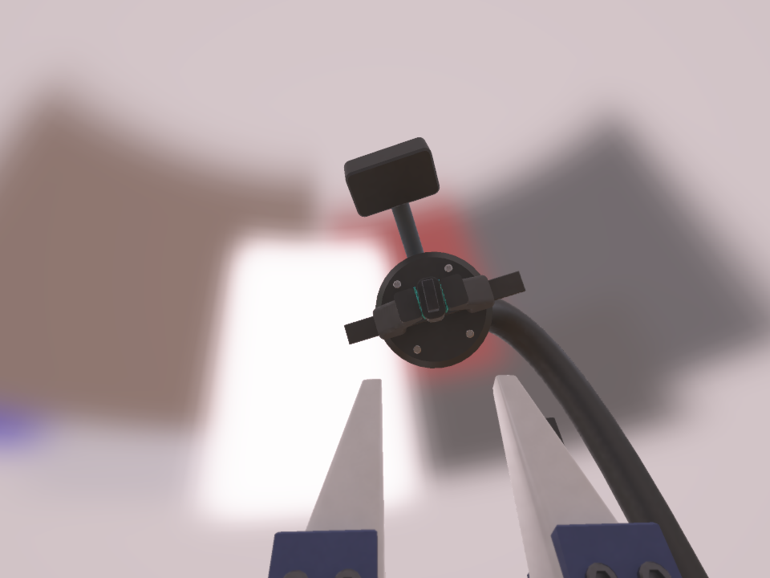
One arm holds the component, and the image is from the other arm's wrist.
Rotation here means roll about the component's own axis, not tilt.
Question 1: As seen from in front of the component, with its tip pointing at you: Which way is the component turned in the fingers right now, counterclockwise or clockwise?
clockwise
